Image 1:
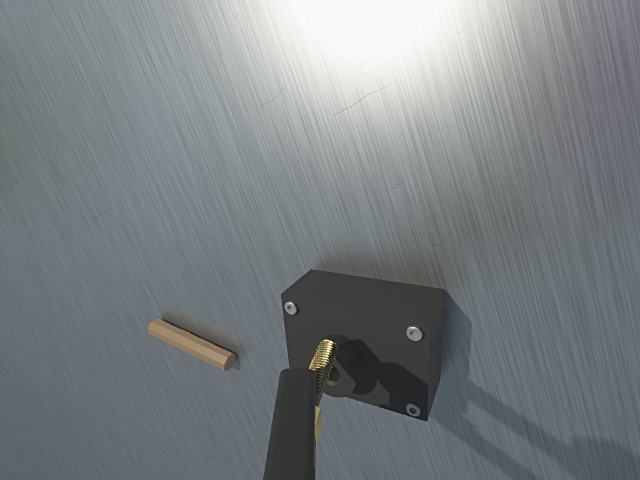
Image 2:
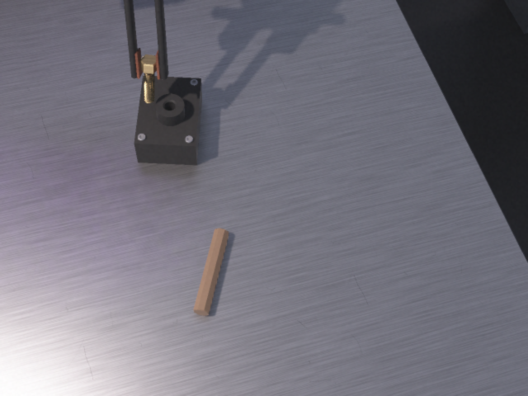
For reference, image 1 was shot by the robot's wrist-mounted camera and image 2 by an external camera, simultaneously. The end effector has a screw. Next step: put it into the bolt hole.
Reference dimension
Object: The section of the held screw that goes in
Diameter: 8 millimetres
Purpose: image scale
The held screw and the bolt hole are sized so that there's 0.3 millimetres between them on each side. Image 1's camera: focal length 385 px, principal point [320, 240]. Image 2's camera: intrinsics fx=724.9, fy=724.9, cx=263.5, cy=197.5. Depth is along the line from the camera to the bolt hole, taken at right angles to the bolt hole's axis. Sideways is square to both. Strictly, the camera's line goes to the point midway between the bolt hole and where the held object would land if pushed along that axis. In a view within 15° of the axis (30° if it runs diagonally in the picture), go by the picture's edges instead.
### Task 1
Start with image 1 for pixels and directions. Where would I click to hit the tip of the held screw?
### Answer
[328, 347]

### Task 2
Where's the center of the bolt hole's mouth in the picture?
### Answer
[329, 374]

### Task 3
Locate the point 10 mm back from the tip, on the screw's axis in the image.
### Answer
[321, 364]

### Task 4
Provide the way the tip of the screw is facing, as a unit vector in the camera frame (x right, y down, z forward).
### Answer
[0.27, -0.41, 0.87]

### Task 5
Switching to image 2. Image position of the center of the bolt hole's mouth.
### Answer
[169, 105]

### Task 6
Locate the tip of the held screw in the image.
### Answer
[149, 100]

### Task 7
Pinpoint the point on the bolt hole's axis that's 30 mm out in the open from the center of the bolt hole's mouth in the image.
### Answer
[167, 81]

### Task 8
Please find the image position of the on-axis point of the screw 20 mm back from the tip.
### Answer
[149, 80]

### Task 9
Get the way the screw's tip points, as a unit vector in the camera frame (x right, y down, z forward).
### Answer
[-0.12, 0.63, 0.76]

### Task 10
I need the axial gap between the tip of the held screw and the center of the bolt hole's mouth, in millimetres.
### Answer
2.9

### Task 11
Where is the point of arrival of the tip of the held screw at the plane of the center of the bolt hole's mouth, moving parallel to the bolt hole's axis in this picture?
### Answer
[149, 102]

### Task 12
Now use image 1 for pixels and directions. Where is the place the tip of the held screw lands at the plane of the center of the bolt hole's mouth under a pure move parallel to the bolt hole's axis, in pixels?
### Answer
[331, 343]

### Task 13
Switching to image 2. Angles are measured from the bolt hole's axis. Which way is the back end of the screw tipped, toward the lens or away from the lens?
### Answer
Away from the lens

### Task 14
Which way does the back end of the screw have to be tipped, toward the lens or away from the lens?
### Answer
Toward the lens

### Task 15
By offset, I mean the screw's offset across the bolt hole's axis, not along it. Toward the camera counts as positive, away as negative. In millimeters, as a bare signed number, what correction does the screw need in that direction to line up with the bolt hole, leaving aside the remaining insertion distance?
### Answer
5.0

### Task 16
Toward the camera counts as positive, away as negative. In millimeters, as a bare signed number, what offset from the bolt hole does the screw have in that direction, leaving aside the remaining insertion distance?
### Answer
-5.0

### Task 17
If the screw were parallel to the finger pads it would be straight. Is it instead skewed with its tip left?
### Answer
yes

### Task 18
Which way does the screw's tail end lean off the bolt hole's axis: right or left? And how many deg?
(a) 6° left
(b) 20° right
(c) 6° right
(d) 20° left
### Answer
c

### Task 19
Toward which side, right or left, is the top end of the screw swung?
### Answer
right
